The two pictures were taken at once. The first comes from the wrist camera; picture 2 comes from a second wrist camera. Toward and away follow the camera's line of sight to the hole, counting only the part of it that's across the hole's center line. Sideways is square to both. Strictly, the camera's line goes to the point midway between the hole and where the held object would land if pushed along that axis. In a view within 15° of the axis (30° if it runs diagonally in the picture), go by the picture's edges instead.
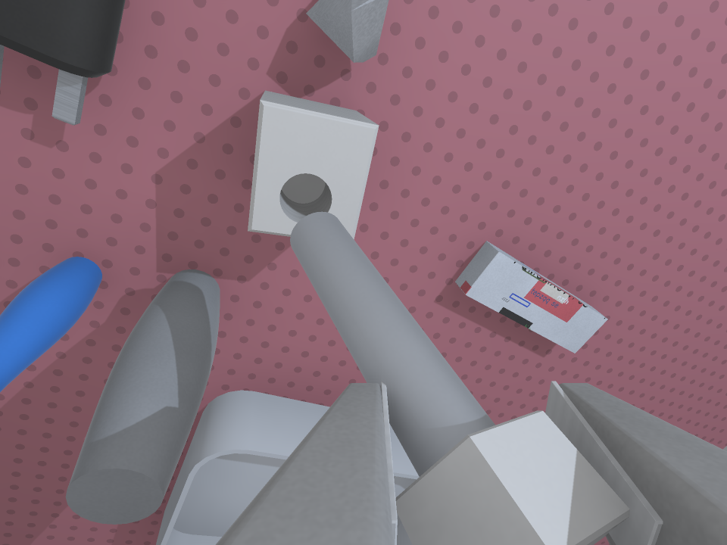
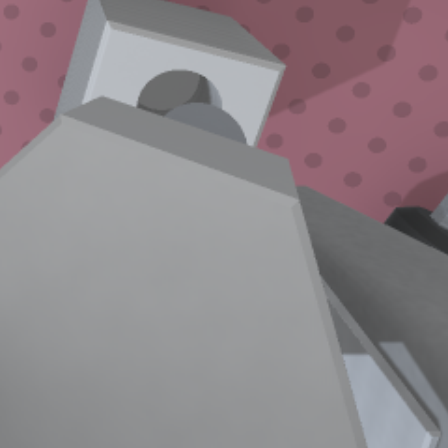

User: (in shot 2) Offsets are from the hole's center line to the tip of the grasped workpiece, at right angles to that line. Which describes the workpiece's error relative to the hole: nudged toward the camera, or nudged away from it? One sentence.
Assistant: It's nudged toward the camera.

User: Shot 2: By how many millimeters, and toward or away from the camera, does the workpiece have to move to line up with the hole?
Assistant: 2.0 mm away from the camera.

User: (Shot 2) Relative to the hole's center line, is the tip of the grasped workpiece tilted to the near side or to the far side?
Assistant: Far side

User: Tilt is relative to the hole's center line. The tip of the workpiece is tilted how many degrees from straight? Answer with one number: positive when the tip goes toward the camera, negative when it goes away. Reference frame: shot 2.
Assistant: -18.7°

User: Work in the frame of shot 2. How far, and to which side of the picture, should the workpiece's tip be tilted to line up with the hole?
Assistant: 7.1° to the left

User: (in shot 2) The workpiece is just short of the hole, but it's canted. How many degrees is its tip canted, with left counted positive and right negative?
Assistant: -7.1°
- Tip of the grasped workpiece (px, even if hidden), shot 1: (314, 231)
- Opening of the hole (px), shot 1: (306, 199)
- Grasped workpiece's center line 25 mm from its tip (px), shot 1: (352, 291)
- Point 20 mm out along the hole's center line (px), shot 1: (310, 221)
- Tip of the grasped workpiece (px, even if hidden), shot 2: (200, 144)
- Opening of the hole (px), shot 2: (179, 108)
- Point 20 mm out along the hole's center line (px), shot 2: (200, 149)
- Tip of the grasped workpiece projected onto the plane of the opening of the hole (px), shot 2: (175, 99)
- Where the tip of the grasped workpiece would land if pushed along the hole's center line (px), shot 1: (308, 205)
